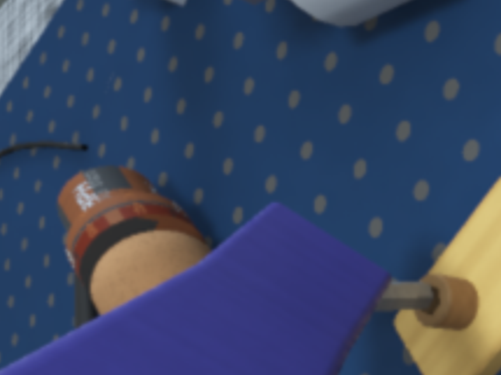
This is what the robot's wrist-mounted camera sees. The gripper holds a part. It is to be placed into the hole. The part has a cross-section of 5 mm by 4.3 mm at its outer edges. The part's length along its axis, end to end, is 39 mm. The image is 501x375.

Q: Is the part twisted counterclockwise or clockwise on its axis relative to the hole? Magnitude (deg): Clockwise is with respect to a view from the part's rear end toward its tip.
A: counterclockwise, 8 deg

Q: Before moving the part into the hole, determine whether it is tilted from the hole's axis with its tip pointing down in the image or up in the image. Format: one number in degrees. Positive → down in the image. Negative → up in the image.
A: -8
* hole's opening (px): (429, 299)
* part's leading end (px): (424, 295)
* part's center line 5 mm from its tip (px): (401, 295)
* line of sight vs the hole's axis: 48 deg
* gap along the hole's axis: 0.4 mm
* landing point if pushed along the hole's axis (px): (426, 295)
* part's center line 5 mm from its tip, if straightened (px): (401, 291)
